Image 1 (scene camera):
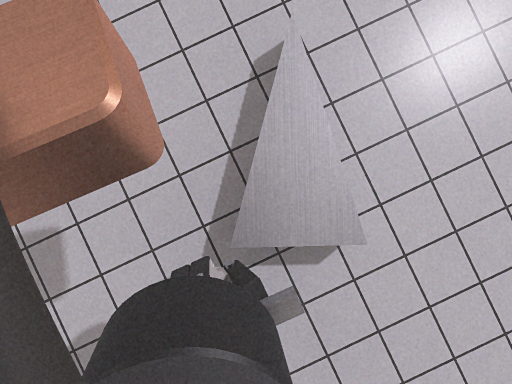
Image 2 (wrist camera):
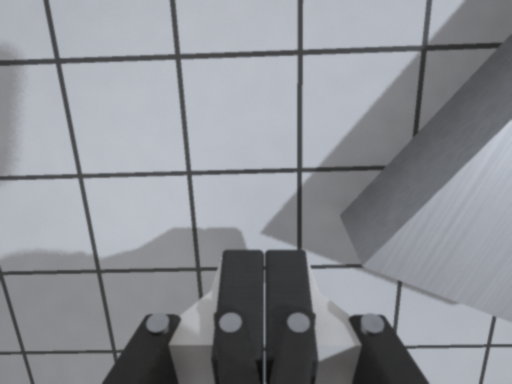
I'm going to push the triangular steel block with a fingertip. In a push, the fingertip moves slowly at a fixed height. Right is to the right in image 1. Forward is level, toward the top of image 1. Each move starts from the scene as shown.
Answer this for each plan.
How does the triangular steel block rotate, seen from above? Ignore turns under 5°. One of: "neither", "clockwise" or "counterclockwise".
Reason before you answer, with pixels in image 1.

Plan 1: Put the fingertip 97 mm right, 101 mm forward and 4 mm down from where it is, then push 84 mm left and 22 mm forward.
Center of mass: (293, 169)
Path: (380, 87) to (223, 45)
Looking along the push, its line passes 55 mm right of the center of mass.
Pushing on the right turns it counterclockwise.
Answer: counterclockwise

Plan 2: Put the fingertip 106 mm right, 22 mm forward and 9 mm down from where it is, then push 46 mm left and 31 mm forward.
Center of mass: (293, 169)
Path: (395, 234) to (310, 178)
Looking along the push, its line passes 2 mm right of the center of mass.
The fingertip meets that side 51° from head-on, so it slides along it, and the force ends up left of the center of mass.
That turns it clockwise.
Answer: clockwise
